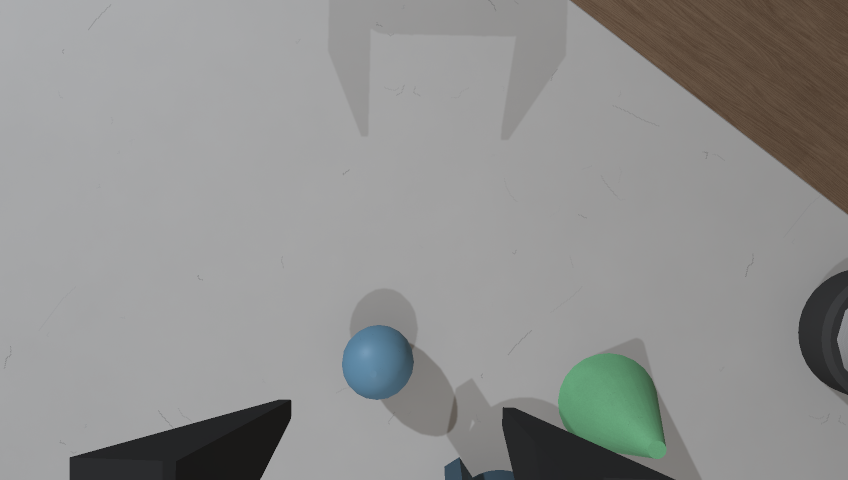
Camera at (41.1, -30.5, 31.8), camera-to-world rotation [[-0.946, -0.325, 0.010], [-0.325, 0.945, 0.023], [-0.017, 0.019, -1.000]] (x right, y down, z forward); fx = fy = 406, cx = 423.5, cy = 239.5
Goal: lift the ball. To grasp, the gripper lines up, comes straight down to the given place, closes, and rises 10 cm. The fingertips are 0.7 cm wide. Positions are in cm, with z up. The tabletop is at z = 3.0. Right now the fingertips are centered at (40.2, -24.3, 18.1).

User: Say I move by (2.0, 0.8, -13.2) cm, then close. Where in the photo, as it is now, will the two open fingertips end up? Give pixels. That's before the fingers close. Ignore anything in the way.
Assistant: (326, 324) and (434, 327)

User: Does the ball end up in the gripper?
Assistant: No
